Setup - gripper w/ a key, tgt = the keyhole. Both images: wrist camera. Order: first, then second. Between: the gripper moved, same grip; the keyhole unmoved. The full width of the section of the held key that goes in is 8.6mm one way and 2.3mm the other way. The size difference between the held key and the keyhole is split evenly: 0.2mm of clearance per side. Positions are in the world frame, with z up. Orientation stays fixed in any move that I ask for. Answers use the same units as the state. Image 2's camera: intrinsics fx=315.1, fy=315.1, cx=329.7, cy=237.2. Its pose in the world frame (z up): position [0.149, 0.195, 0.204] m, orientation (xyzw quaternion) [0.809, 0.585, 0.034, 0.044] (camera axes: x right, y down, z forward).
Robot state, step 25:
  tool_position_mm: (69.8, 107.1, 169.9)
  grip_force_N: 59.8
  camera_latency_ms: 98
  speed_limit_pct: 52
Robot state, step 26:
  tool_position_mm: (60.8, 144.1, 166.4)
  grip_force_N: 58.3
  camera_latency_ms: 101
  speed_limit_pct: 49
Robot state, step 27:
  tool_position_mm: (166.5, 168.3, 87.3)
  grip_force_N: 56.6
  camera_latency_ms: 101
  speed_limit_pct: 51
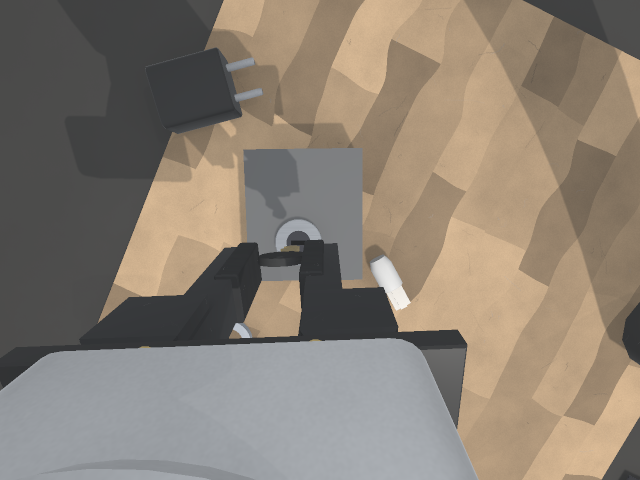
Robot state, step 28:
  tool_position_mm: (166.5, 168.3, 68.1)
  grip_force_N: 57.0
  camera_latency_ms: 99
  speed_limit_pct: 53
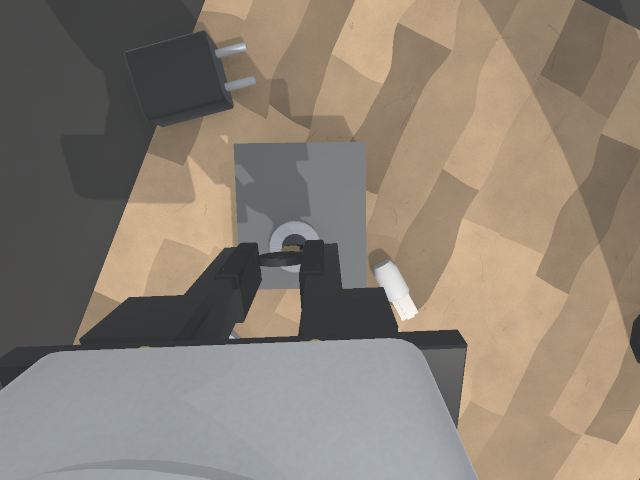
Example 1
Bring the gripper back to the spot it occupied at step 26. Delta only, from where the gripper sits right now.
(-105.7, -24.2, 98.3)

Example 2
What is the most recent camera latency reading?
99 ms

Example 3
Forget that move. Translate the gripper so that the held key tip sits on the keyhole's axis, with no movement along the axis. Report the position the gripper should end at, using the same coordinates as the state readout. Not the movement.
(166.9, 169.8, 68.1)
